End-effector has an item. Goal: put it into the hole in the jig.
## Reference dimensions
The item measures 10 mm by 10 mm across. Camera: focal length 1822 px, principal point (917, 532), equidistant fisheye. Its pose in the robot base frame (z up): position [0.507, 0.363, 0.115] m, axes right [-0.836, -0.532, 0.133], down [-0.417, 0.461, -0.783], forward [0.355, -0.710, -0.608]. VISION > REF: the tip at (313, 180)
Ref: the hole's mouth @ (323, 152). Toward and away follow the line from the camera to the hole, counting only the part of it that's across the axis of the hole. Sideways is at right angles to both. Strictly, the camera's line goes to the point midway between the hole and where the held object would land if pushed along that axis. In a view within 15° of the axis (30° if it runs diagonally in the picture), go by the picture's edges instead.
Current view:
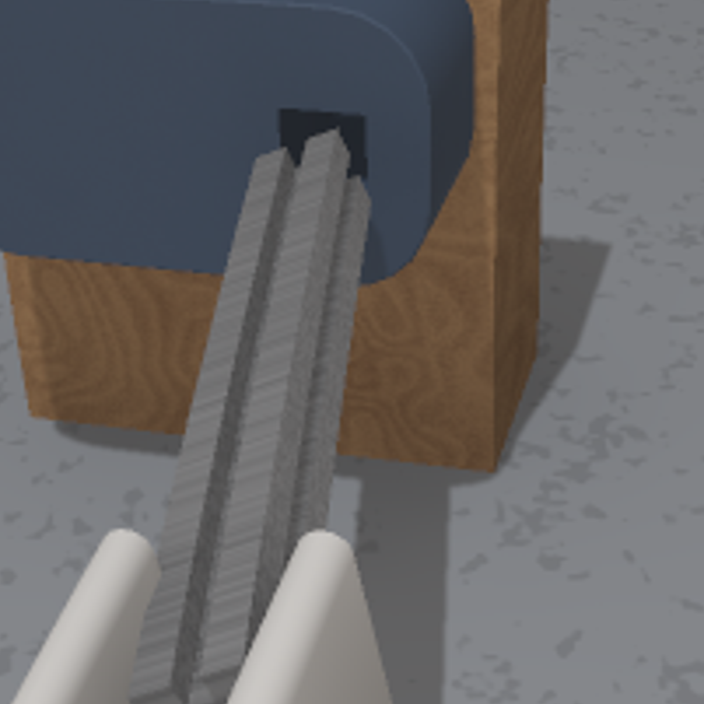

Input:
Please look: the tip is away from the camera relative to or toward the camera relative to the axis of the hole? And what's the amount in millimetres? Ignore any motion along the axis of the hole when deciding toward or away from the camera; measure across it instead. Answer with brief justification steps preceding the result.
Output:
Tip at (313, 180), hole at (323, 152)
Gap along the axis ≈ 3.7 mm
Pushed straight in, it lands at (323, 165)
Its miss has a component of 10.0 px away from the camera
Scale that way ≈ 7.5 px/mm
Offset = 10.0 / 7.5 = 1.3 mm
Answer: away, 1.3 mm
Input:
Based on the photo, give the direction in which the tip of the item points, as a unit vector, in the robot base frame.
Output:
[0.68, -0.73, 0.01]
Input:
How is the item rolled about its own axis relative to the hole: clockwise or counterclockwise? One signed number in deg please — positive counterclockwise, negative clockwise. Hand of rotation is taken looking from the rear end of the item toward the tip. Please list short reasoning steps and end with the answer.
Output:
Across its tip, its midline runs from (274, 194) to (354, 165)
Matched to the hole, that would run from (270, 180) to (357, 179)
So it's rolled about 21° counterclockwise
Answer: 21
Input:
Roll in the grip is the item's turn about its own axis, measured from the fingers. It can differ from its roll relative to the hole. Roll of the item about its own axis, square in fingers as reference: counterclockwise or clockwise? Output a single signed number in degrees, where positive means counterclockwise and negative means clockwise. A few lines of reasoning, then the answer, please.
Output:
Across its tip, its midline runs from (274, 194) to (354, 165)
Square in the fingers, that would run from (271, 186) to (357, 174)
So it's rolled about 13° counterclockwise
Answer: 13
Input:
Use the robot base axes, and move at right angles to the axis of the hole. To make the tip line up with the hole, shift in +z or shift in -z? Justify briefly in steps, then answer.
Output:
Move right ≈ -0.8 mm, along [-0.73, -0.44, -0.53]
Move away from the camera ≈ -1.3 mm, along [0.45, 0.27, -0.85]
z: -0.8 × -0.53 + -1.3 × -0.85 = 1.5 mm
Answer: +z
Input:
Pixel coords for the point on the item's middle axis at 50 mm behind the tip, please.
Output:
(261, 444)
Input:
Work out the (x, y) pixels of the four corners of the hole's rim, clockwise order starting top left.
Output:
(278, 107), (366, 115), (367, 197), (282, 189)
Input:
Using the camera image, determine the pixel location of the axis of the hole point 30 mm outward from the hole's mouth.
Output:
(235, 285)
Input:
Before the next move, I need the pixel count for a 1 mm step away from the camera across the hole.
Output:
7.5
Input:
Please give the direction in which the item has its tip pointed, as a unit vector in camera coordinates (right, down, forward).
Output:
[-0.18, -0.63, 0.76]
